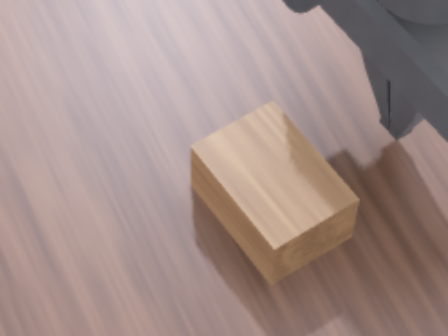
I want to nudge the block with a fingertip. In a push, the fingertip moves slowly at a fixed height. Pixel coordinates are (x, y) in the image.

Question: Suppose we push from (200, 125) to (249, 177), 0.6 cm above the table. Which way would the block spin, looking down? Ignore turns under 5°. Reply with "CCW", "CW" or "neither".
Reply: neither
